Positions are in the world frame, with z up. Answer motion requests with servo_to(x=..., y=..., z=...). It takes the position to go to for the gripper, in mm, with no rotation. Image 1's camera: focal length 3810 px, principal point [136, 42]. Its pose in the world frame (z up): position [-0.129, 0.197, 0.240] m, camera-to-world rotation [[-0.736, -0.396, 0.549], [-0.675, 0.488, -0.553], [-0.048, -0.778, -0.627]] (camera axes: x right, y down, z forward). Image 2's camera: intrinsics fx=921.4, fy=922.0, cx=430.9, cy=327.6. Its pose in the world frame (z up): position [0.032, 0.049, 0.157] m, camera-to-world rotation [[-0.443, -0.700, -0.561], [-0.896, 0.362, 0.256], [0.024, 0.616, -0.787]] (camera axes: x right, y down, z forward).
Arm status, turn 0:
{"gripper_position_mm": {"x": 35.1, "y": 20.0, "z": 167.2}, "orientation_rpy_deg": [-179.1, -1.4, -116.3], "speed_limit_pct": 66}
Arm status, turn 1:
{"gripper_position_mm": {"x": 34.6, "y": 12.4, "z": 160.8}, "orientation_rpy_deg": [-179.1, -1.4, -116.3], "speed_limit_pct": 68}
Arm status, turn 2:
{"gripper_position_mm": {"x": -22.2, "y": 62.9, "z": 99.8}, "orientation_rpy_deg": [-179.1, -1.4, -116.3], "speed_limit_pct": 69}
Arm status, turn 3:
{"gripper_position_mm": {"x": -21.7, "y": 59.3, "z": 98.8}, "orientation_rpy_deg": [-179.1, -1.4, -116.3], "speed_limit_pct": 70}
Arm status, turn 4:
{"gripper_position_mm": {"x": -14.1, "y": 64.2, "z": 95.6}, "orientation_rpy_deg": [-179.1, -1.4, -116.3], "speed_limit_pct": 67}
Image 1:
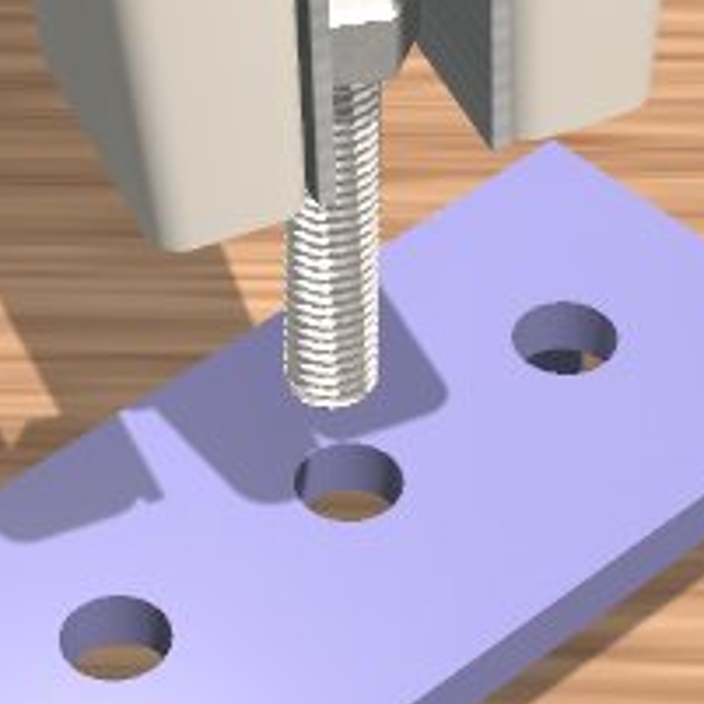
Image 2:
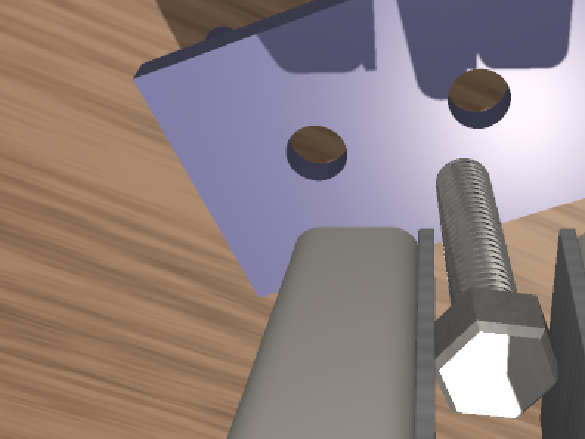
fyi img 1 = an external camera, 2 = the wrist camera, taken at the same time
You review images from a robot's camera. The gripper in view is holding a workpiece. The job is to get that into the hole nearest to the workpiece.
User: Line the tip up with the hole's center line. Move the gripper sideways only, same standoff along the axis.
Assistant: servo_to(x=-12.2, y=60.5, z=95.6)
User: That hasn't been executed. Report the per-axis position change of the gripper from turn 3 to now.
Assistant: {"x": 7.6, "y": 4.9, "z": -3.2}
